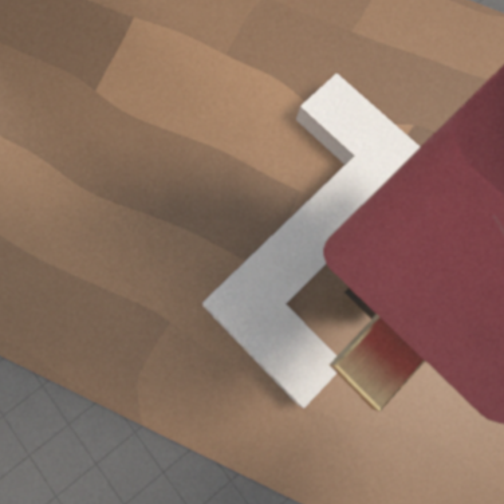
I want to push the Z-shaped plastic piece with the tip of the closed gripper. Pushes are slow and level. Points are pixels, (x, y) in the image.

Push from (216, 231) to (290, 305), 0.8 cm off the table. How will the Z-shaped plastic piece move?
It slides, and turns counterclockwise by about 25° (seen from above).
